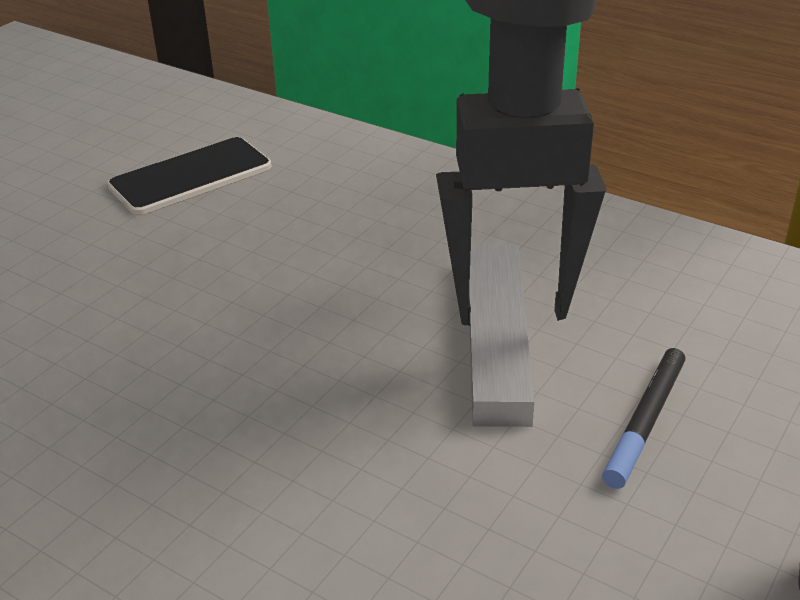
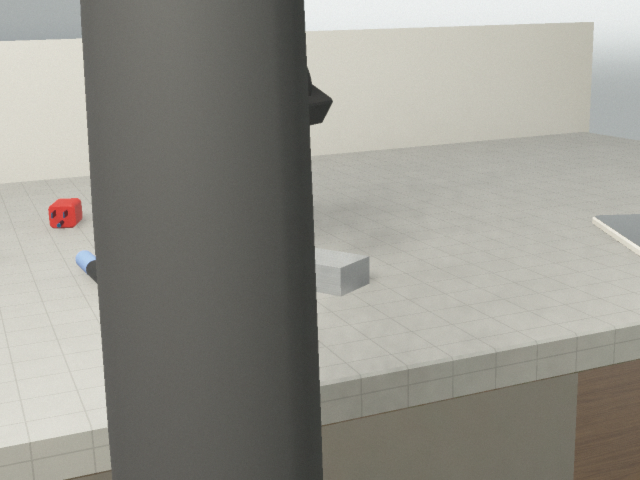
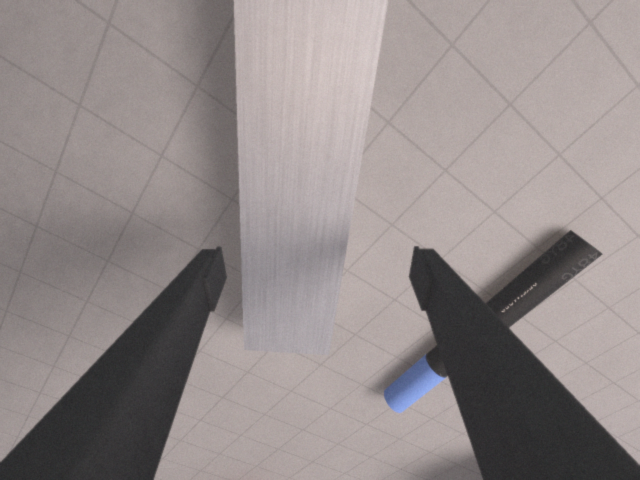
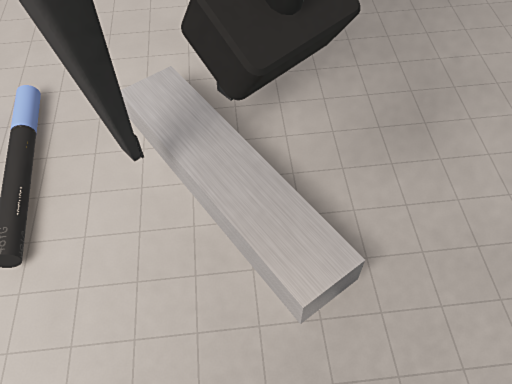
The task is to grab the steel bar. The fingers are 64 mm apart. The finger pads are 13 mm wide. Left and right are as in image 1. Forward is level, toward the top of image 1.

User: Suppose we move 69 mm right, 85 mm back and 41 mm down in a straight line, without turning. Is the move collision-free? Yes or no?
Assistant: No
